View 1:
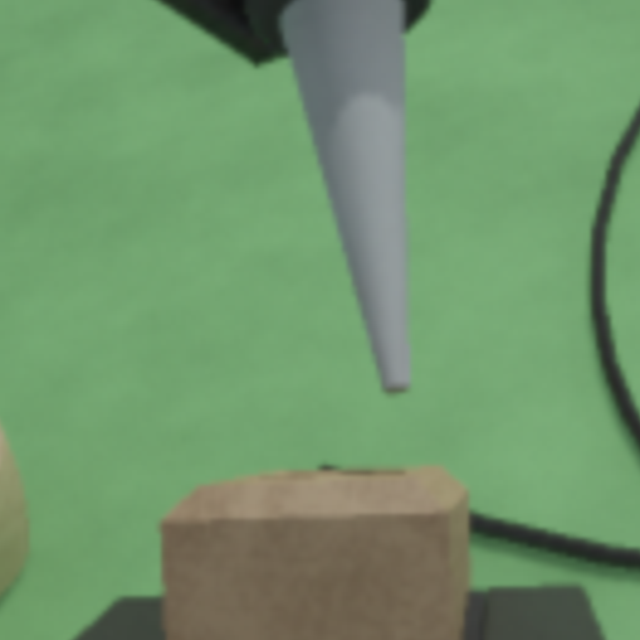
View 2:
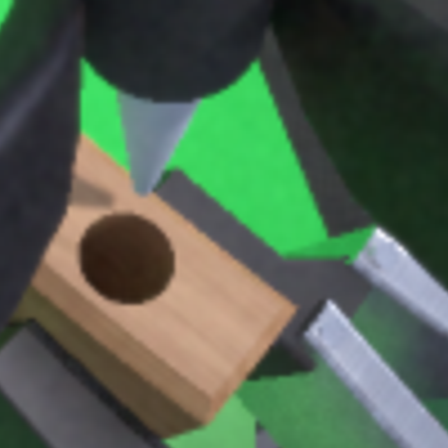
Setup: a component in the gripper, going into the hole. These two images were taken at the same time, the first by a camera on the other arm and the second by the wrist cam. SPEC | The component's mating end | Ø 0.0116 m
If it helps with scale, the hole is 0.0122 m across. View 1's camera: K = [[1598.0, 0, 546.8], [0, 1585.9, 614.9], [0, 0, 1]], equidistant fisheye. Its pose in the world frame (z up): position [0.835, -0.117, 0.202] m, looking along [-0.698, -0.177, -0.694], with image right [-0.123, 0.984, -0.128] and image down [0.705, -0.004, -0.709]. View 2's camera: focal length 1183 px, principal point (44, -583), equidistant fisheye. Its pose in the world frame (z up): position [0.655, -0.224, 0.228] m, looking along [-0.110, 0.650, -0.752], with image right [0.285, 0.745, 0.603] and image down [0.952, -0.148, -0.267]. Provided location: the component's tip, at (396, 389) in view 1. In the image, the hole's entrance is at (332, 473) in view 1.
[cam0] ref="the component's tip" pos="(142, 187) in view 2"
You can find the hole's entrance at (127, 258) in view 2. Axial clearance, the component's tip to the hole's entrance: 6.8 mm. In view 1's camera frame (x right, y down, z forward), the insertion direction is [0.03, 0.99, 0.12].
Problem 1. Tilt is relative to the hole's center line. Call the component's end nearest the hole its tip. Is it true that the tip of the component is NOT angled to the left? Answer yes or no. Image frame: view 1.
yes

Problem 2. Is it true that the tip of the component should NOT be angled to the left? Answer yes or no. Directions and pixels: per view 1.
no

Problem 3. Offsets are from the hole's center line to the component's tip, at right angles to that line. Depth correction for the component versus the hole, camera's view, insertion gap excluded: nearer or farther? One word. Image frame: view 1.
nearer

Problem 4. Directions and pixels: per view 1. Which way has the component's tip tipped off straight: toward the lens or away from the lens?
Toward the lens, by 17°.

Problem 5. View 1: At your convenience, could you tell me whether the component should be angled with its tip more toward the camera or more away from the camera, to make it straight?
Away
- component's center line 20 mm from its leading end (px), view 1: (365, 180)
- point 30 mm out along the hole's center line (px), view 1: (323, 114)
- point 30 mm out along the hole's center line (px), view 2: (236, 178)
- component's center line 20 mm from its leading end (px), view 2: (155, 113)
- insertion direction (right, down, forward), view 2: [-0.30, 0.79, 0.53]
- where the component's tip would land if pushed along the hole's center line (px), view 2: (121, 204)
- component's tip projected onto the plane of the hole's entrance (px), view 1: (399, 469)
